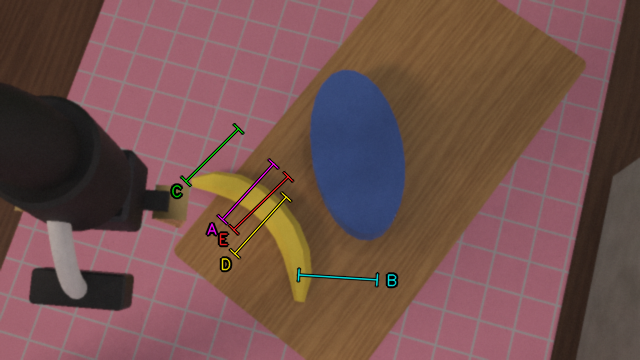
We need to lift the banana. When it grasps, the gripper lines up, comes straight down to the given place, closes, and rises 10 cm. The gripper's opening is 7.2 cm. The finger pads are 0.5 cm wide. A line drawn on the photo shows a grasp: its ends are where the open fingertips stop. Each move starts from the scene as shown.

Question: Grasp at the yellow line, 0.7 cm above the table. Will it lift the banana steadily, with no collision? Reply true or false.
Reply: true

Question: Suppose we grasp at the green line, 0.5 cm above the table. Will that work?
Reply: No
